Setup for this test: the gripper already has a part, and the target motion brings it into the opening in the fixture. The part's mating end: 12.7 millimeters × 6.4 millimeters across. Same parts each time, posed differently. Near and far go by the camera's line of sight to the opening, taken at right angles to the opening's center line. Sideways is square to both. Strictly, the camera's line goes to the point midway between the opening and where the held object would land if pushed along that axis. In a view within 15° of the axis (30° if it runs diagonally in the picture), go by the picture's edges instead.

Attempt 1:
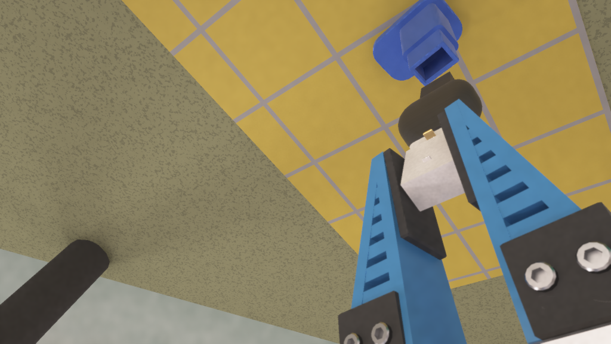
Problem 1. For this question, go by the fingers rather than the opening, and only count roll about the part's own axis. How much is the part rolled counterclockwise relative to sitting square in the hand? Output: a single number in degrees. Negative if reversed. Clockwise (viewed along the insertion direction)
-7
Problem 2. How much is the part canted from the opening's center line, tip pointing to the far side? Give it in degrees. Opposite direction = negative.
+11

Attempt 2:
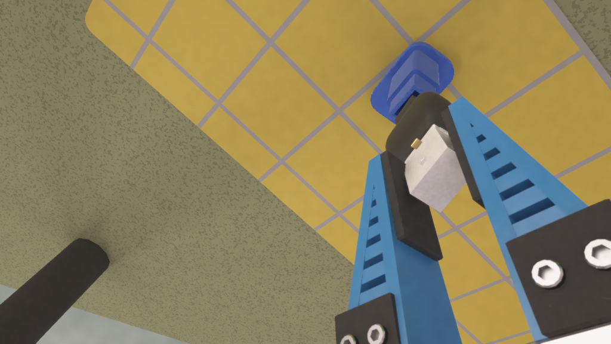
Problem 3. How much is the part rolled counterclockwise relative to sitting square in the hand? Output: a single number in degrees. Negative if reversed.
+16
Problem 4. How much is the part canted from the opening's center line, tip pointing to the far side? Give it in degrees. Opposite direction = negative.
+11

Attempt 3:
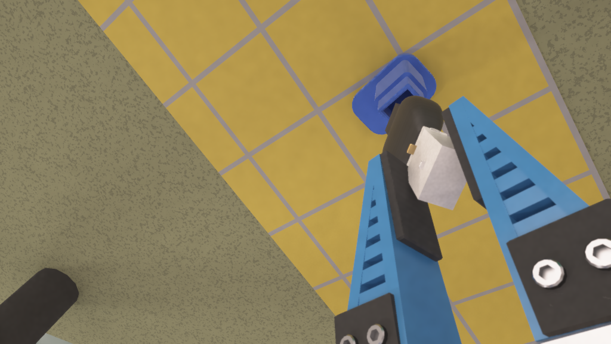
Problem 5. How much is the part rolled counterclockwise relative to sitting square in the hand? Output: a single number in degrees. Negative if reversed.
+29
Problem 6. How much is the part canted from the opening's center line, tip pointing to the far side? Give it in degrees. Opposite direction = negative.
+6

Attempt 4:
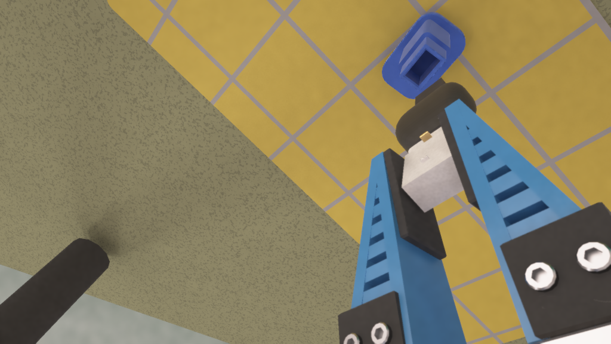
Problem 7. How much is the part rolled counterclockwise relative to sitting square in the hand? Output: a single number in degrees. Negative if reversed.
0
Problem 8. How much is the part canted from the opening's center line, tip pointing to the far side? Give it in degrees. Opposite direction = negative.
+3

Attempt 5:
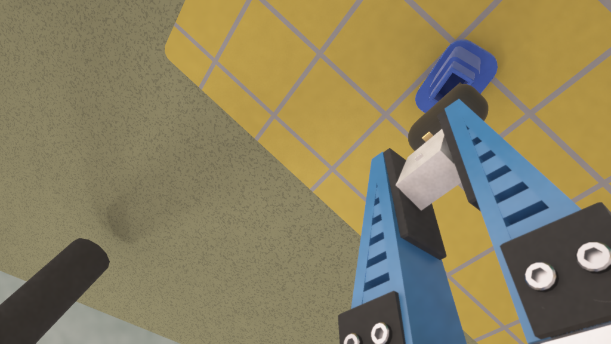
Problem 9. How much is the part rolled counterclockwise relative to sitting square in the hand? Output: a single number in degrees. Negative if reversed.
+7
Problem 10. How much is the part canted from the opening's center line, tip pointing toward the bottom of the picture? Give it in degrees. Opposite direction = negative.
0

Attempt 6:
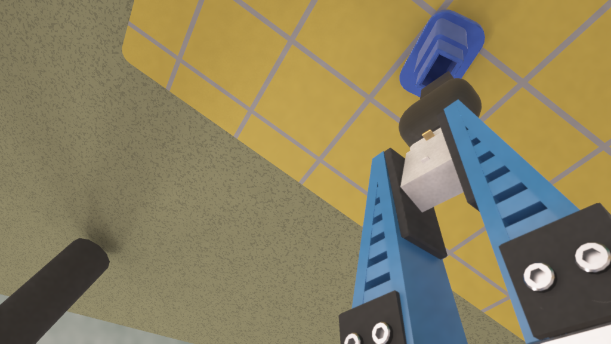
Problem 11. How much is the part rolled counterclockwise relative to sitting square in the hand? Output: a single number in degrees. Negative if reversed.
-3
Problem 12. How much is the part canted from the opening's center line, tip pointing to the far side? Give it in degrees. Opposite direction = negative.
+2

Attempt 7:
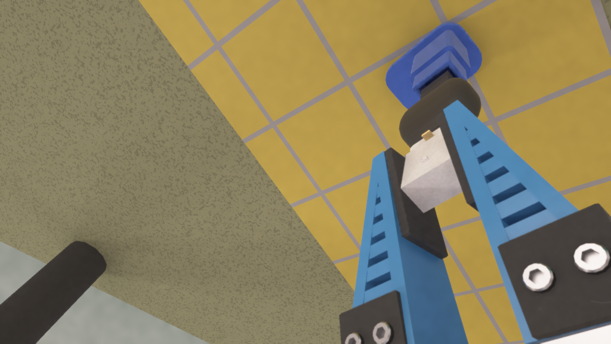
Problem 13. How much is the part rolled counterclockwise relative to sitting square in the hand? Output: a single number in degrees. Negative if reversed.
0
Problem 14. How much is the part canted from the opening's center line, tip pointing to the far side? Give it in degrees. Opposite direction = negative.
0

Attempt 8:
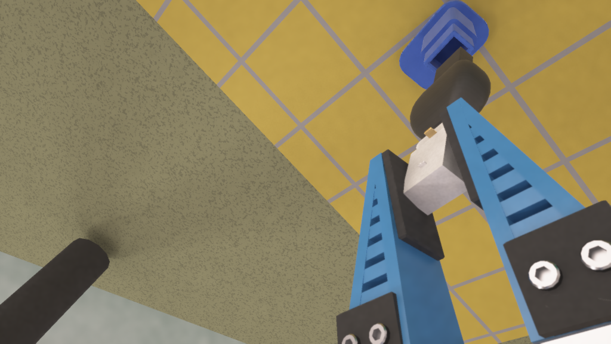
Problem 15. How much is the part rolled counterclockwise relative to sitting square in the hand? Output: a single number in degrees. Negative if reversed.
+10
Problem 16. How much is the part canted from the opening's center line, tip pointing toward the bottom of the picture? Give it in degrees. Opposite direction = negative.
-9
